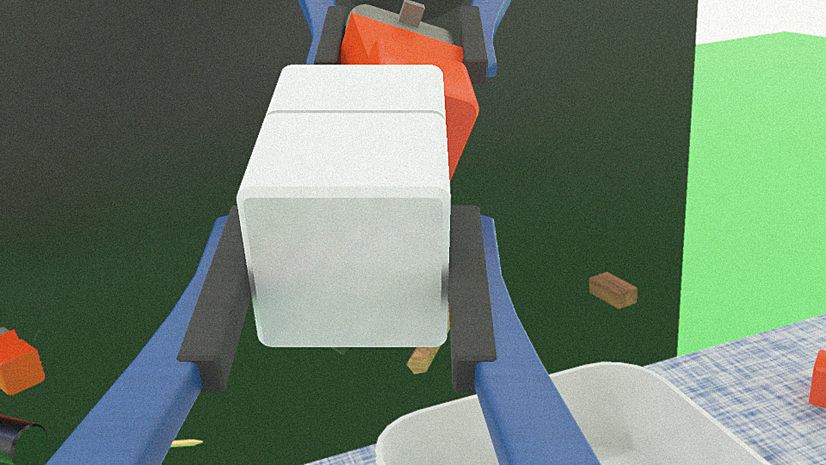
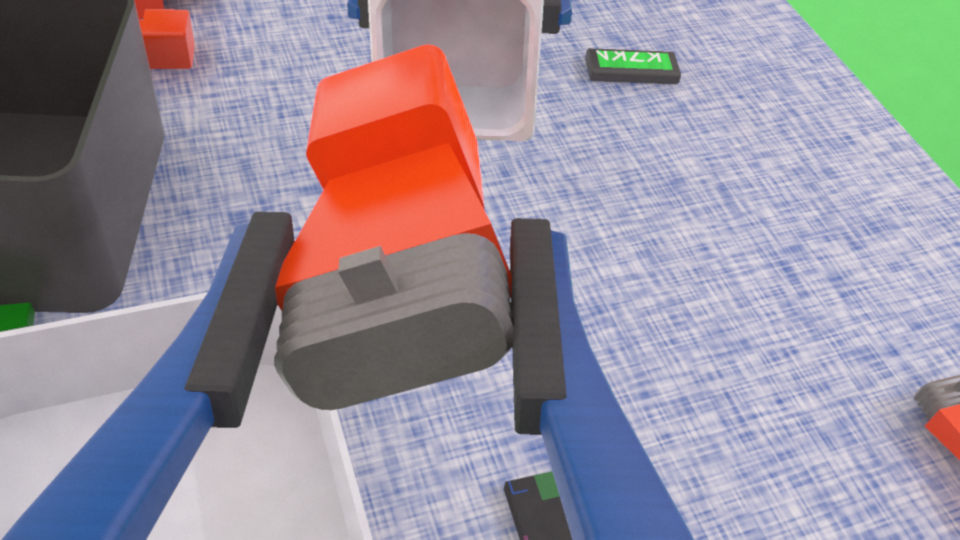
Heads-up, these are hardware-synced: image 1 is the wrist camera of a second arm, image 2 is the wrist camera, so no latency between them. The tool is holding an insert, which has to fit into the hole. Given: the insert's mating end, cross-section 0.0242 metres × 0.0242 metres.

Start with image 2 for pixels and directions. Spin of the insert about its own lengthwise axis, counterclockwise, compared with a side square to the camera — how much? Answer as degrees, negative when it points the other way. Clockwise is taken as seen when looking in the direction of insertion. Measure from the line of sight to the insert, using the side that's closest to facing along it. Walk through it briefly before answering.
Across its tip, its midline runs from (341, 133) to (457, 96)
Square to the camera, that would run from (336, 112) to (461, 117)
So it's rolled about 22° counterclockwise
So: 22
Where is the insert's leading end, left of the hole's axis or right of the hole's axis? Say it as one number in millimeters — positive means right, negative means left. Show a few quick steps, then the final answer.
Tip at (399, 115), hole at (455, 66)
Gap along the axis ≈ 10.1 mm
Pushed straight in, it lands at (403, 90)
Its miss has a component of 48.6 px left
Scale that way ≈ 5.22 px/mm
Offset = 48.6 / 5.22 = 9.3 mm
So: -9.3
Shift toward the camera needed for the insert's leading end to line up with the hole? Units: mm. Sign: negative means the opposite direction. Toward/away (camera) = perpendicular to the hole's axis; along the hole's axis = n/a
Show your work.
Image 2: tip at (399, 115), hole at (455, 66)
Image 1: tip at (413, 137), hole at (364, 137)
Let g be the gap along the axis, d the offset away from image 2's camera, and s the offset to the right in image 2
s ≈ -9.3 mm
In image 2 it looks 9.6 mm out along the axis: 0.43 g + 0.9 d + 0.06 s = 9.6
In image 1 it looks 1.4 mm out along the axis: 0.47 g - 0.85 d - 0.24 s = 1.4
Solving: g = 10.0 mm, d = 6.5 mm
So: 6.5
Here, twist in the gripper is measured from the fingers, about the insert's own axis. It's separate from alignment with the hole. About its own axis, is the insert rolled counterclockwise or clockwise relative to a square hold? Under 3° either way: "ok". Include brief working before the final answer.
Across its tip, its midline runs from (341, 133) to (457, 96)
Square in the fingers, that would run from (336, 115) to (461, 114)
So it's rolled about 19° counterclockwise
So: Counterclockwise
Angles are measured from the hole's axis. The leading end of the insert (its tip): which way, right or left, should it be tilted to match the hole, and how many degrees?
Right, 4°
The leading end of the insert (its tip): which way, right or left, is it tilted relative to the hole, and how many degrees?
Left, 4°
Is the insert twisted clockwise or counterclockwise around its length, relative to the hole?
Counterclockwise
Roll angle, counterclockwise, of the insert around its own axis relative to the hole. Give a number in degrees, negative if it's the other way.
19
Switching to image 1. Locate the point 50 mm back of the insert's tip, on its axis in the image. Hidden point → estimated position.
(401, 55)
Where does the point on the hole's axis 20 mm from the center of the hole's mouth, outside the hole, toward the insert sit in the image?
(369, 96)
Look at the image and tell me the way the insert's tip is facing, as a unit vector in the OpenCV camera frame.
[0.07, 0.55, -0.83]
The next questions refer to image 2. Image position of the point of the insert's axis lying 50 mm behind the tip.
(395, 288)
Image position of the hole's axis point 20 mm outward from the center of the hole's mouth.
(451, 116)
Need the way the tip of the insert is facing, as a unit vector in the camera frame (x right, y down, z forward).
[-0.06, -0.63, 0.78]
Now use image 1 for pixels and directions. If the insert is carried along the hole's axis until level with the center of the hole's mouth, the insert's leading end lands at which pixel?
(413, 159)
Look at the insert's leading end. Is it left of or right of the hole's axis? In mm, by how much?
Right, 10.4 mm
